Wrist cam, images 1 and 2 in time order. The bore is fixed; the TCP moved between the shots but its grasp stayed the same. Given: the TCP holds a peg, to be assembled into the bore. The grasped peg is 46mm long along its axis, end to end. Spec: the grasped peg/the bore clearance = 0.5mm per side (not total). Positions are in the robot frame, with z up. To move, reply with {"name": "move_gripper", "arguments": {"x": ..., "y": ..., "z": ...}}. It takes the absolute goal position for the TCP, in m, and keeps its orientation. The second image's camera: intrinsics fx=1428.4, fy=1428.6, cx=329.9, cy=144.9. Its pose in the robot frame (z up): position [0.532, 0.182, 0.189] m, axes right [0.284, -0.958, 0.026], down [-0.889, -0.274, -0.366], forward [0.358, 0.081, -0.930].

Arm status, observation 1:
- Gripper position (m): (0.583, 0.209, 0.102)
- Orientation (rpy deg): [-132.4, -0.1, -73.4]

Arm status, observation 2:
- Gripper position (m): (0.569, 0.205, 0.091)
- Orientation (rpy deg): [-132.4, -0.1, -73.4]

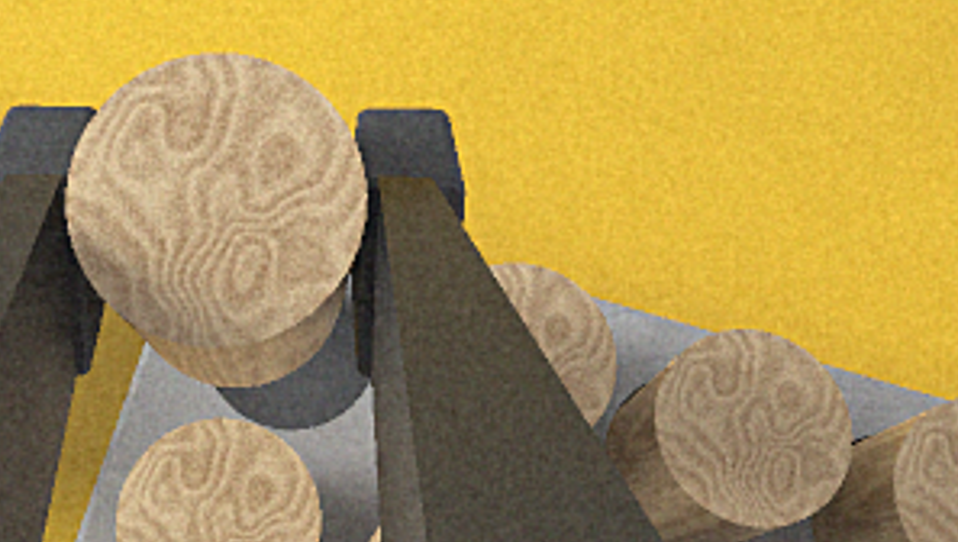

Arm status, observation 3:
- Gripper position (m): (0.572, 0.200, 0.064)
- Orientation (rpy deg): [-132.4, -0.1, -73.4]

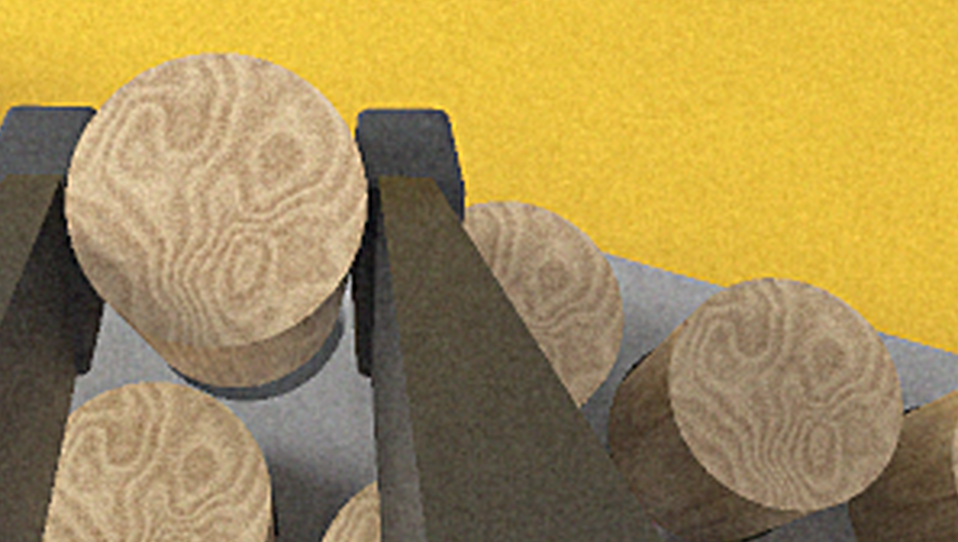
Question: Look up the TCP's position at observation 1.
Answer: (0.583, 0.209, 0.102)
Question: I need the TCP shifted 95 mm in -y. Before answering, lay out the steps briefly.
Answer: Now at (0.572, 0.200, 0.064)
Move by (0.000, -0.095, 0.000)
x: 0.572 + 0.000 = 0.572
y: 0.200 - 0.095 = 0.105
z: 0.064 + 0.000 = 0.064
Answer: {"name": "move_gripper", "arguments": {"x": 0.572, "y": 0.105, "z": 0.064}}
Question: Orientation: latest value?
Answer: [-132.4, -0.1, -73.4]
